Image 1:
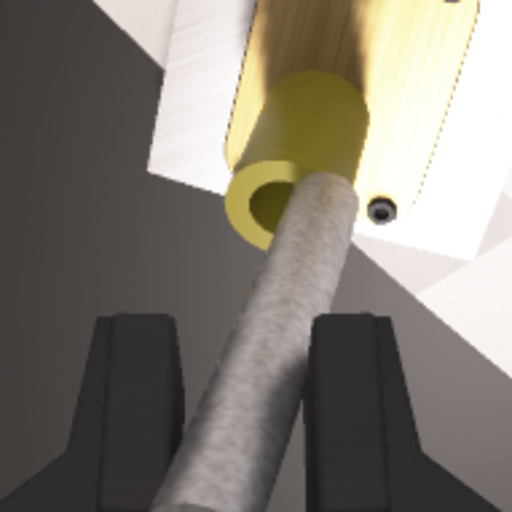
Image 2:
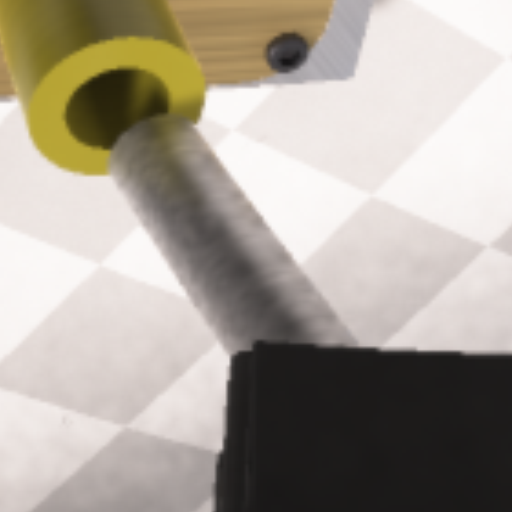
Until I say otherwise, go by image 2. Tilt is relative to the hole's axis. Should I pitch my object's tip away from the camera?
Yes.
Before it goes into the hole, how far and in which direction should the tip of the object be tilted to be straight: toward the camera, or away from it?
2° away from the camera
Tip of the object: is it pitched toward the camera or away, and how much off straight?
Toward, 2°
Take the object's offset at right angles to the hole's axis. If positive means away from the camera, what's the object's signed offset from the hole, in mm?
+6.7 mm
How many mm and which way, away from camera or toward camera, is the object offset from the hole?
6.7 mm away from the camera.
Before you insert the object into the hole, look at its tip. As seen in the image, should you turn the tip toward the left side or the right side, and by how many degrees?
The right side, 9 degrees
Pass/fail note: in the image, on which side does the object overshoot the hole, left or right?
Right
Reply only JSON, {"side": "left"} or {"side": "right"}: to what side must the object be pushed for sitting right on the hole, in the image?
{"side": "left"}
